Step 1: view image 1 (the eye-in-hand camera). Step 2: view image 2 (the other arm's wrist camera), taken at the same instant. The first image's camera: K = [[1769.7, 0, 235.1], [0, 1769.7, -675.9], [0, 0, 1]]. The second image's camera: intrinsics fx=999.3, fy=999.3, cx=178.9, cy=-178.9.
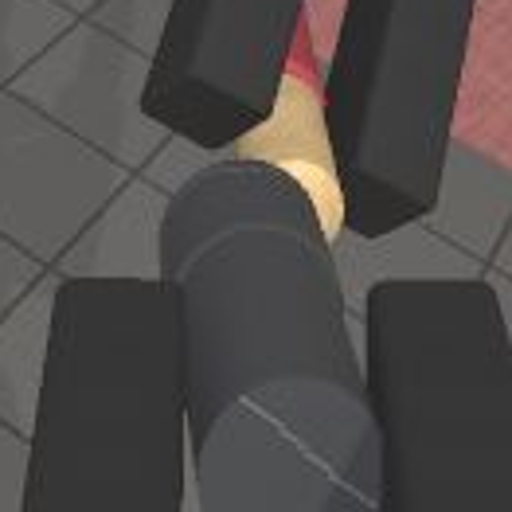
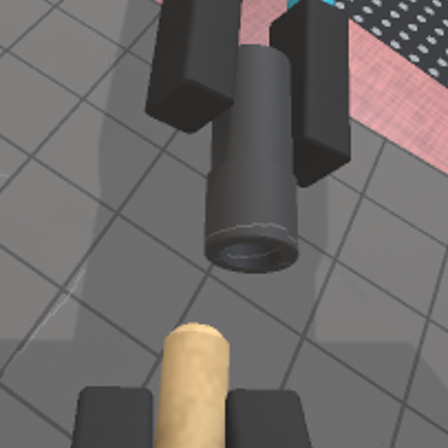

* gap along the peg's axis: 11.7 mm
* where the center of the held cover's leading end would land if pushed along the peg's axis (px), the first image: (232, 176)
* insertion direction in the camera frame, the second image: [-0.09, 0.68, -0.73]
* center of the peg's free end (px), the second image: (197, 332)
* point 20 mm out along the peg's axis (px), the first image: (316, 337)

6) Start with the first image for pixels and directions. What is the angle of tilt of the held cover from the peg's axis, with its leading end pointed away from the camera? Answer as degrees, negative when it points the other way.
1

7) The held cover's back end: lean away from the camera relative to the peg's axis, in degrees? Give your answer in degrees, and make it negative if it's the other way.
-1
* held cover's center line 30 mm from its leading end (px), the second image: (251, 81)
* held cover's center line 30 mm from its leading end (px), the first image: (285, 444)

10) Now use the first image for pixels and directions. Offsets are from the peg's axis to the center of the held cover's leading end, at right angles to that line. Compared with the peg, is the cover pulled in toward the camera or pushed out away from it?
Pulled in

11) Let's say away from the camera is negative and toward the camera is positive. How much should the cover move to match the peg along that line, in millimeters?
-5.0 mm
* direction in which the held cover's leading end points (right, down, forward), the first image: [-0.11, 0.02, 0.99]

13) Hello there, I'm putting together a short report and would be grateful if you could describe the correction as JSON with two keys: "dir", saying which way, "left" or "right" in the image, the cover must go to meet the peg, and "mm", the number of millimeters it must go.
{"dir": "right", "mm": 5.4}
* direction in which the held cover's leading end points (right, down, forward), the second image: [-0.05, 0.71, -0.70]
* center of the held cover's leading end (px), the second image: (251, 256)
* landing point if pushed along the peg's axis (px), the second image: (248, 336)

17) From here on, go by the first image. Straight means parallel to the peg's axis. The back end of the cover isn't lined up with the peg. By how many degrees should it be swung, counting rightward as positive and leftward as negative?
-3°

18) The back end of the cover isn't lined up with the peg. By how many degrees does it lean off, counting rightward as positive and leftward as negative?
+3°
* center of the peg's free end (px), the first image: (295, 218)
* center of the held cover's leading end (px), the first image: (239, 240)

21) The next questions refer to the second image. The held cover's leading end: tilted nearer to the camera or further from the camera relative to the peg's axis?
further

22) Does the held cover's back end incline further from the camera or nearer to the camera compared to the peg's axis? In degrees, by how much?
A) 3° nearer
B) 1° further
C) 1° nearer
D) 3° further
A
